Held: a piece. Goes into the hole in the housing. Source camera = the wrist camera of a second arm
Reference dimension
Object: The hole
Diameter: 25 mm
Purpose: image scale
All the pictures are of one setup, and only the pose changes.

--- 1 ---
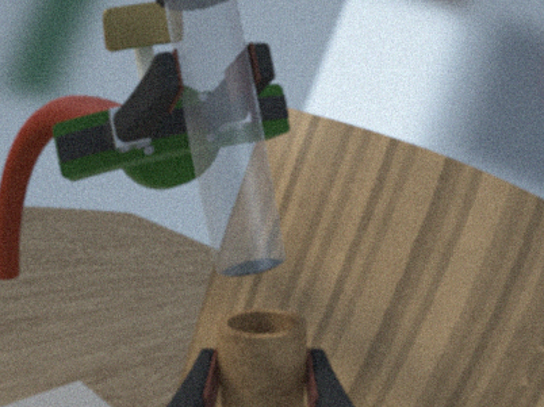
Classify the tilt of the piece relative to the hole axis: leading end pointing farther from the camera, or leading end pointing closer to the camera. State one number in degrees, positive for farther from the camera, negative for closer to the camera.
3
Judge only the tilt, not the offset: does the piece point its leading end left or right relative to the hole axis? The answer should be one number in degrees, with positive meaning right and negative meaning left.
10
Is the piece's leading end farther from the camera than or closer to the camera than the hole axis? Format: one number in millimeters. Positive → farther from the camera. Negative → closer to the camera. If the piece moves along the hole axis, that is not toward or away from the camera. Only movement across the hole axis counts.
-4
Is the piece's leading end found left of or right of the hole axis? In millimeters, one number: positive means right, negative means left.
-3

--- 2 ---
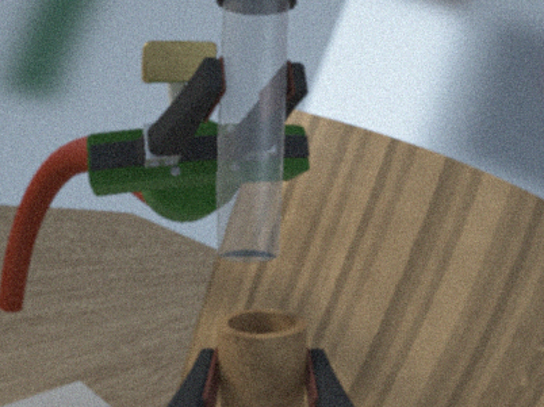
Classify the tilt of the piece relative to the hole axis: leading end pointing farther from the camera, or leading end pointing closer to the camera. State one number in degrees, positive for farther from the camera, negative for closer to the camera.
6
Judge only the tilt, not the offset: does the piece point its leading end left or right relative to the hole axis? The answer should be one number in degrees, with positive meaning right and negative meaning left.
-2
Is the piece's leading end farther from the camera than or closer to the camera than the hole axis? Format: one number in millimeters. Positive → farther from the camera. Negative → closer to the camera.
14
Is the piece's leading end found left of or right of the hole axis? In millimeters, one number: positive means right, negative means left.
-5
